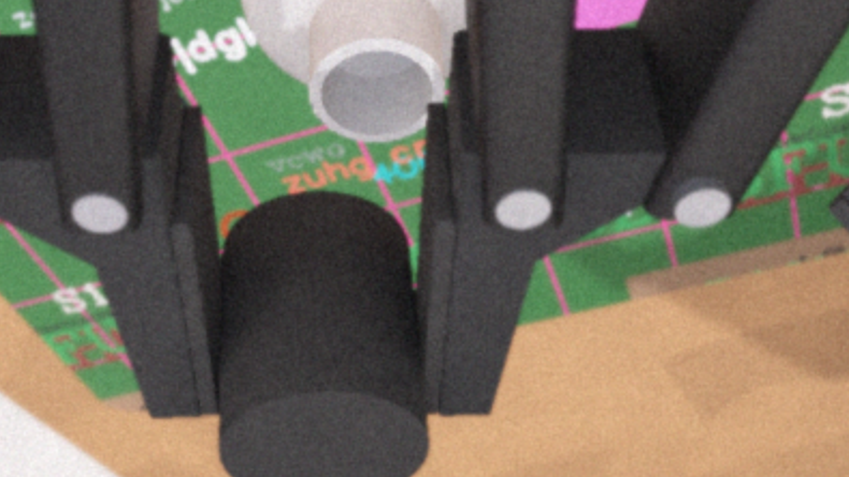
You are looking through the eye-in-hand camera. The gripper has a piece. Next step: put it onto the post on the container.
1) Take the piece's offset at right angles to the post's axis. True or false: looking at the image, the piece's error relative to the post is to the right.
False
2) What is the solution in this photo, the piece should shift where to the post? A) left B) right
B
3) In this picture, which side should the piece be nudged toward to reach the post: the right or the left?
It should be nudged toward the right.
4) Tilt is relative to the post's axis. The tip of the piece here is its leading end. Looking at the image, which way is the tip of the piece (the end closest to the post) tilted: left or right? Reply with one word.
left
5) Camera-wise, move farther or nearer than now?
Nearer
